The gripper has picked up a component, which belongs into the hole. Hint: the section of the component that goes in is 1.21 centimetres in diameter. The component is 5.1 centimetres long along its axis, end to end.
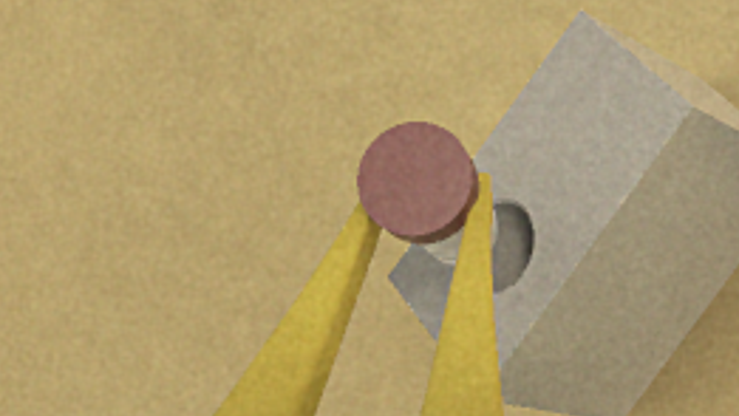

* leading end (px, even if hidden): (461,229)
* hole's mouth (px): (496,245)
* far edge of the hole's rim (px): (465,235)
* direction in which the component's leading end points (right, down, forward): [0.00, 0.31, 0.95]
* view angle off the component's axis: 10°
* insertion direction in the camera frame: [0.56, 0.35, 0.75]
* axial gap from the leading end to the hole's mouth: 10.2 mm
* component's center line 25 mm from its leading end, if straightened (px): (352,193)
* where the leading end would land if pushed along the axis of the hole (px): (501,242)

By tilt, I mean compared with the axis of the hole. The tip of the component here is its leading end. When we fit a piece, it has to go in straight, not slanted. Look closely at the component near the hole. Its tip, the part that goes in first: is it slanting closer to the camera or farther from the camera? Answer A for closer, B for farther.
B

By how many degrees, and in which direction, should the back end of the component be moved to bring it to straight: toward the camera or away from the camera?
34°, away from the camera
